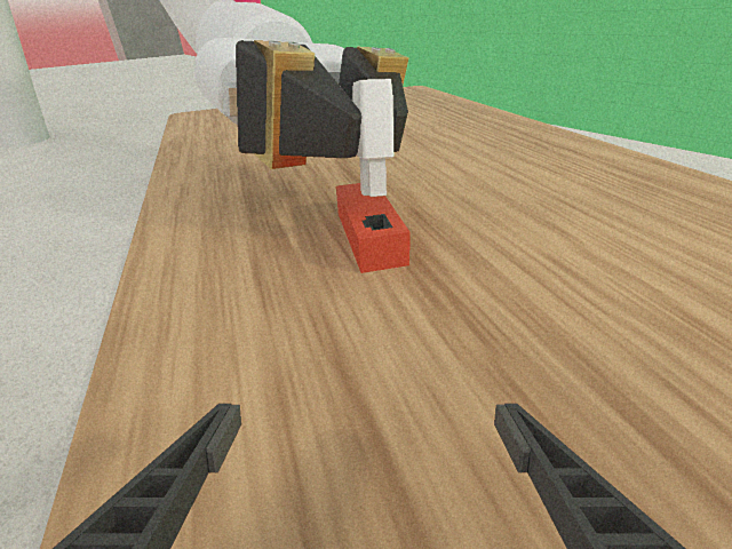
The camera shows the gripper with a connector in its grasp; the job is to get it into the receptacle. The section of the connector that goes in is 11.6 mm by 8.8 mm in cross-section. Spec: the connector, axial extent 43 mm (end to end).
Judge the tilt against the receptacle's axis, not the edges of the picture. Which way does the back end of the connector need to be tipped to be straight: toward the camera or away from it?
The back end needs to be tipped toward the camera.

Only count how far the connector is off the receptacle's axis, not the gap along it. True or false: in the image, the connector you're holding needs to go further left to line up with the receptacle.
False

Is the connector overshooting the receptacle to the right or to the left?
left

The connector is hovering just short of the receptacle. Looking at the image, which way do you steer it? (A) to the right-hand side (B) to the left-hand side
A

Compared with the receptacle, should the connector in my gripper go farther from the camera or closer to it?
It should go closer to the camera.

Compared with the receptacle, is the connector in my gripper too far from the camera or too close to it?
It's too far from the camera.

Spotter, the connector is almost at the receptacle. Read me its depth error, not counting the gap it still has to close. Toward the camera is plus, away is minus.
-4.4 mm
